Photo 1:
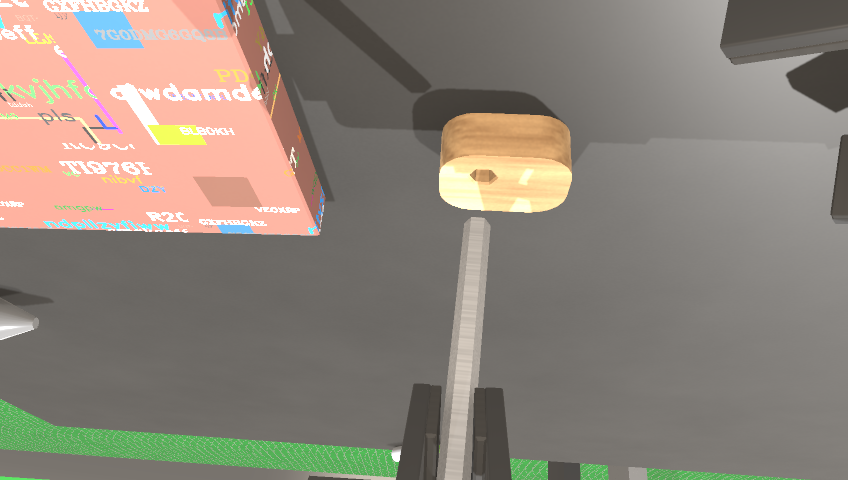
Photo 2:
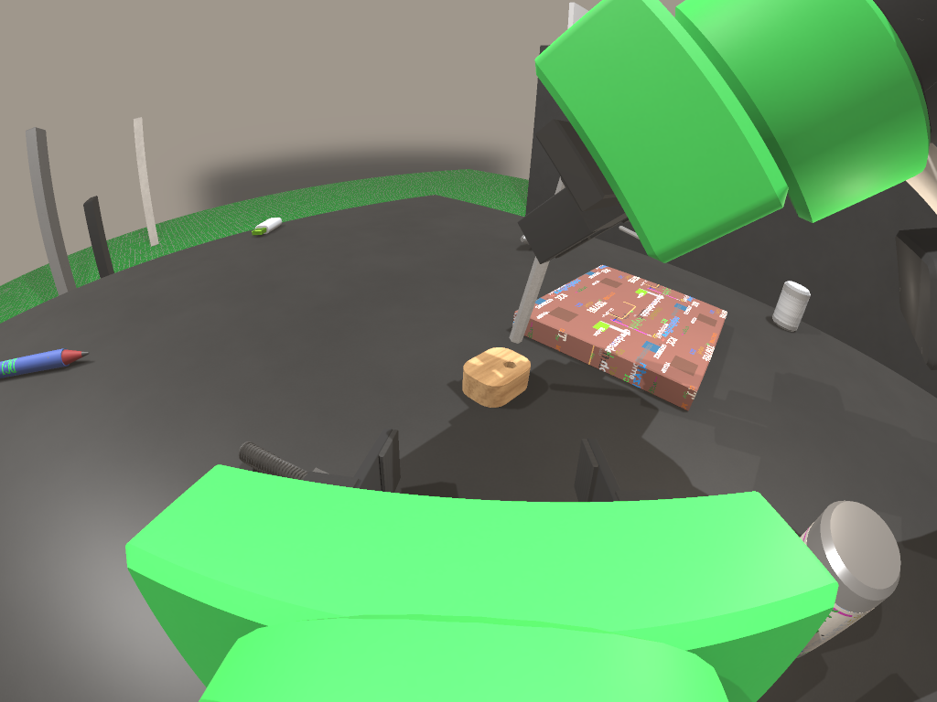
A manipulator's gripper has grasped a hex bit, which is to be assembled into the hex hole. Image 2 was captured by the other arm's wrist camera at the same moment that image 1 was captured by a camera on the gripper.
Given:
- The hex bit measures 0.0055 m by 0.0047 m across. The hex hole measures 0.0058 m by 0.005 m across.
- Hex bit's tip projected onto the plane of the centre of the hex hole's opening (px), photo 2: (512, 363)
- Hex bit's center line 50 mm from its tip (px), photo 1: (455, 460)
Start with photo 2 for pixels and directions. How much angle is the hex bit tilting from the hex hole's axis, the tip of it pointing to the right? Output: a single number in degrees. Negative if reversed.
-9.6
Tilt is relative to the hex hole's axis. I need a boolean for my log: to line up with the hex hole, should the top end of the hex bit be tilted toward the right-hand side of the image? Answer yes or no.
no
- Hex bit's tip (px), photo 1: (477, 223)
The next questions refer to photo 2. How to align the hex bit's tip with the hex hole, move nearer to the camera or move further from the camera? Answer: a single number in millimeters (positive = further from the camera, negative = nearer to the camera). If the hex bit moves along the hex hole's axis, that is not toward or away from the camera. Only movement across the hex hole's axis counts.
-0.5
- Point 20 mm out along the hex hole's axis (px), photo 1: (480, 260)
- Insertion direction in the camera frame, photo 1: [0.07, -0.88, 0.47]
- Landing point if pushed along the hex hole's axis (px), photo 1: (479, 176)
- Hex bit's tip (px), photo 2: (515, 340)
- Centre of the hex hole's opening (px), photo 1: (482, 177)
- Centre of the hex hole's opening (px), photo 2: (510, 364)
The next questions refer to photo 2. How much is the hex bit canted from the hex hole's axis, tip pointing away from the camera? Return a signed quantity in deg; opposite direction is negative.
2.9
